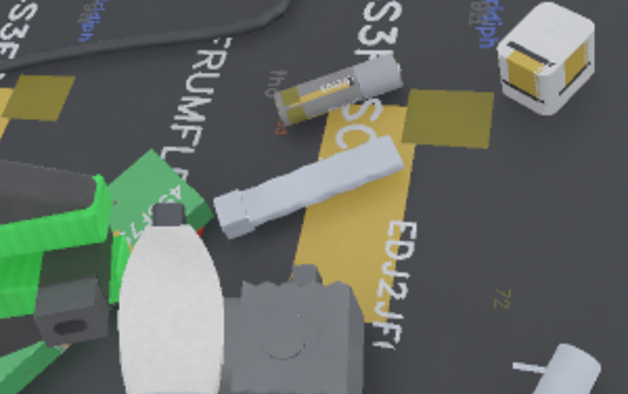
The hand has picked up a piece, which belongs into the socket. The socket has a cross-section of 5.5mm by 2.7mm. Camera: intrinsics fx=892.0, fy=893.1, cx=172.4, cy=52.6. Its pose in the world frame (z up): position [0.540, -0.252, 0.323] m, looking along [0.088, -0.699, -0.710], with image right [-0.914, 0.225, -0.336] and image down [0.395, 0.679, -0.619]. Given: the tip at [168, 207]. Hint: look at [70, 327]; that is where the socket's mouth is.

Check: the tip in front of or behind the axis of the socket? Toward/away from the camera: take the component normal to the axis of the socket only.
in front
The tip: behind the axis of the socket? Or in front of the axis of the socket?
in front
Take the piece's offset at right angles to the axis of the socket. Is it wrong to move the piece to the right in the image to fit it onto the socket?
Yes
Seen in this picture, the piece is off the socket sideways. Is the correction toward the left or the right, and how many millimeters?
Toward the left, 14 mm
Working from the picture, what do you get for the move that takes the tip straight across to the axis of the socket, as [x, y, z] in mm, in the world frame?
[23.3, 2.3, -16.2]
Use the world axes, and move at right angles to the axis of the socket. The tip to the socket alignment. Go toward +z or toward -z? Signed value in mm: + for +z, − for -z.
-16
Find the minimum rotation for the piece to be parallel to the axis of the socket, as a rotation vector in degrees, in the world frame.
[1, 0, 0]
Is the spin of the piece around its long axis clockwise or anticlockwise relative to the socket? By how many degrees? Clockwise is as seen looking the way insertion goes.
14.5 degrees clockwise
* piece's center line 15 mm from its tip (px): [170, 285]
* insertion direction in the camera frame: [-0.02, -0.51, 0.86]
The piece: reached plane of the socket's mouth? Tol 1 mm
yes
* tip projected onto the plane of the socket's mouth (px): [168, 206]
